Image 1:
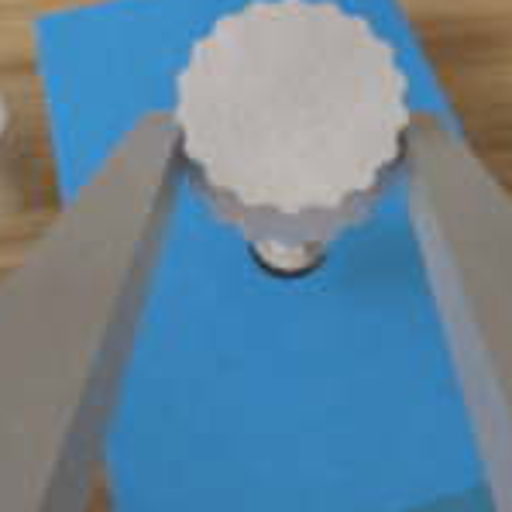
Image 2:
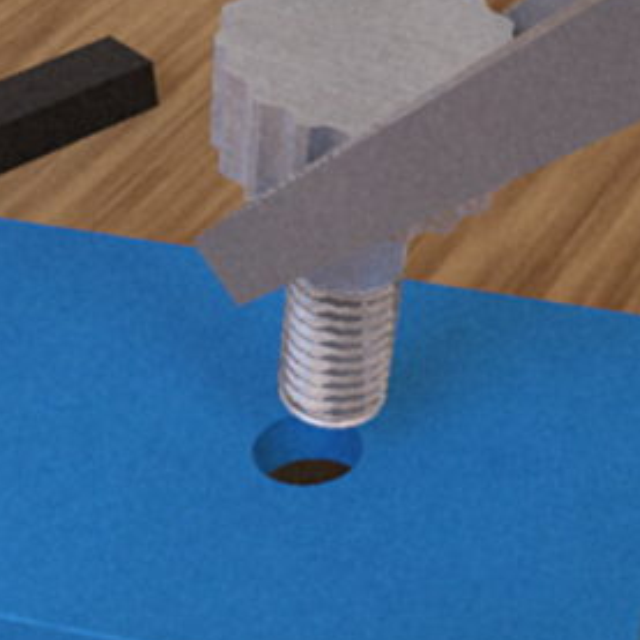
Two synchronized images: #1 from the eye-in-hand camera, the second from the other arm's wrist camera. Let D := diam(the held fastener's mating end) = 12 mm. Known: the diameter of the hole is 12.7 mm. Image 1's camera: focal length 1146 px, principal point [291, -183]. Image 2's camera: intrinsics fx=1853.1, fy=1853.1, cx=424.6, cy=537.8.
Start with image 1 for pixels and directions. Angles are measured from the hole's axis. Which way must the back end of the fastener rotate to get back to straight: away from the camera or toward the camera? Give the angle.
Away from the camera, 10°
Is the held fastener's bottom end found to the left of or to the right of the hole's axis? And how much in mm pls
1 mm right
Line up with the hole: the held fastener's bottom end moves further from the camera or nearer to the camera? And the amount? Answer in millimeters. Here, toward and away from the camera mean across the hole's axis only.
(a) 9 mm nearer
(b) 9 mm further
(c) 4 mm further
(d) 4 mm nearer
c
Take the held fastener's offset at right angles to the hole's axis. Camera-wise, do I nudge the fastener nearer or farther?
farther
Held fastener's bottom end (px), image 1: [291, 231]
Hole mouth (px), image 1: [288, 242]
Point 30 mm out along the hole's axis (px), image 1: [287, 130]
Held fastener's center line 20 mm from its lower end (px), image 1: [291, 178]
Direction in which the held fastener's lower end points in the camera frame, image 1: [0.00, 0.65, 0.76]
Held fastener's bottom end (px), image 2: [331, 393]
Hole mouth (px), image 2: [307, 448]
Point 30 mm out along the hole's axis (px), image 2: [288, 224]
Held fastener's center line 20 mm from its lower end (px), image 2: [348, 251]
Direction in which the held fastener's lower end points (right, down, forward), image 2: [-0.12, 0.66, 0.74]
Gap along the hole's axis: 9 mm
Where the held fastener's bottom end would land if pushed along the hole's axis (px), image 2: [336, 457]
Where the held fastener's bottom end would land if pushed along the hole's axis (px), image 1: [291, 263]
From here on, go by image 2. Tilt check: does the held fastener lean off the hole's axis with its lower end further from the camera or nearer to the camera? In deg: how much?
6 deg further
